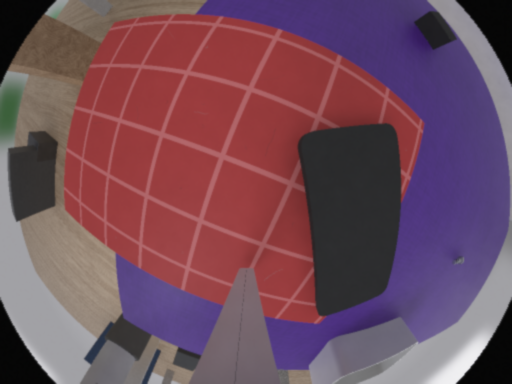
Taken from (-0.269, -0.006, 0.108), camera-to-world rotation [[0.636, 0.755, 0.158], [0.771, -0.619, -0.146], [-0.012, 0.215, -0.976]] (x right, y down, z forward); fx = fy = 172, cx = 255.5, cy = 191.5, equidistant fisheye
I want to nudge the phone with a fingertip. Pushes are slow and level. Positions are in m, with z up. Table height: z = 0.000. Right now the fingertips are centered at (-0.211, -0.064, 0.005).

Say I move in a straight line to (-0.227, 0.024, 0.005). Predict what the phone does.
It slides, and turns clockwise by about 15° (seen from above).

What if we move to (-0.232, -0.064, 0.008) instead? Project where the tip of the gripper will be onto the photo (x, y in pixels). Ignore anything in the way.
(225, 253)
